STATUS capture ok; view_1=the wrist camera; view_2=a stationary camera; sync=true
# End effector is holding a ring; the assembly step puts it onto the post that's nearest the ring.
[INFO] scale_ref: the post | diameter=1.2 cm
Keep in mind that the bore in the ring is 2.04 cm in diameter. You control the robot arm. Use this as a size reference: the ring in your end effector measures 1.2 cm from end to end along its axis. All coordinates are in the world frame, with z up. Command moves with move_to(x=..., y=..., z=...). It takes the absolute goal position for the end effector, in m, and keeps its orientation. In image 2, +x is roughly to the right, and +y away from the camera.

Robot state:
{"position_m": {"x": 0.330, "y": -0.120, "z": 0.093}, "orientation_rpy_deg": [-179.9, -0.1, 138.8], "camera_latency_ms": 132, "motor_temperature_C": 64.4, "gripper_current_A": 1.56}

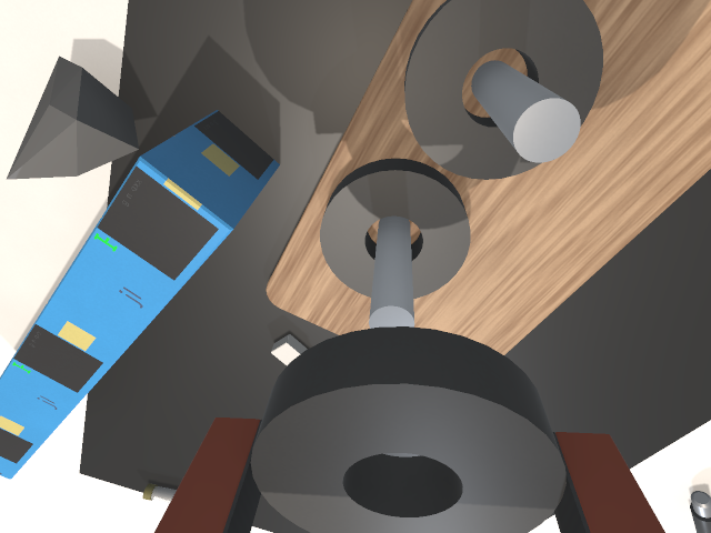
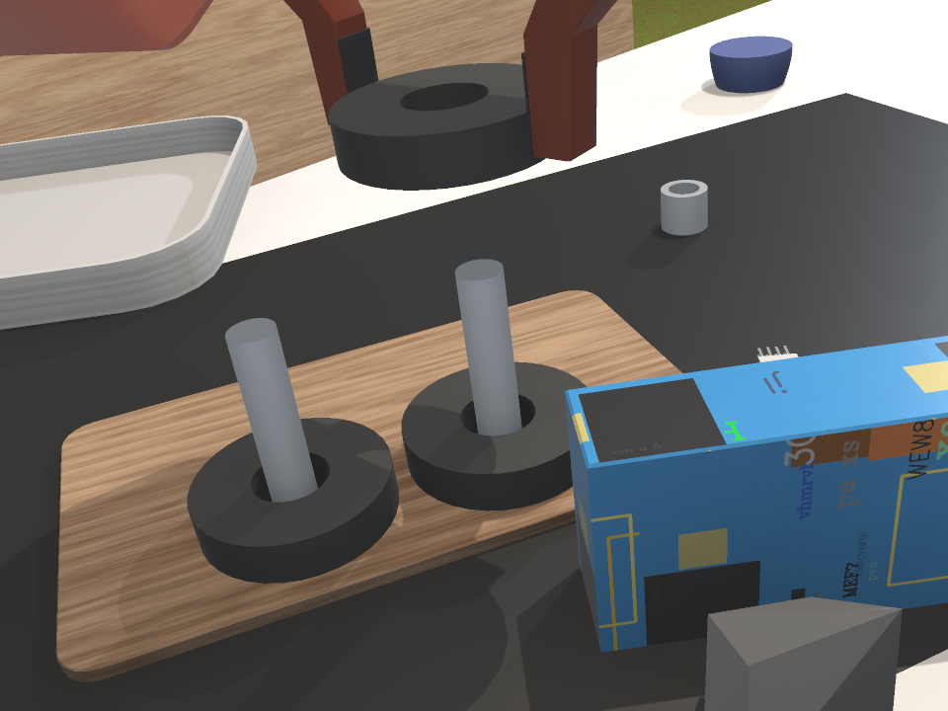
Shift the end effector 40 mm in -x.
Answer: move_to(x=0.290, y=-0.120, z=0.093)
